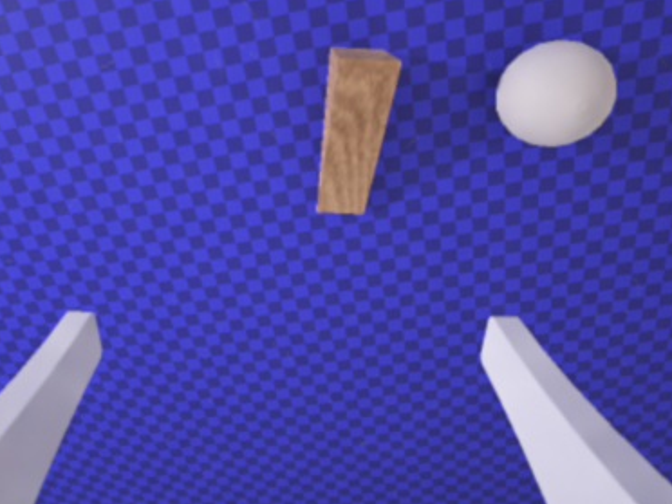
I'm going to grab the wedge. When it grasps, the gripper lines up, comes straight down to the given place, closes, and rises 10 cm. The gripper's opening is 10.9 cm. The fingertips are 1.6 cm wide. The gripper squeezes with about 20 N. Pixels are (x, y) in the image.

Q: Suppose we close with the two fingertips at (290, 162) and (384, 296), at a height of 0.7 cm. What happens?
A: A finger catches its edge, and pushes it aside.
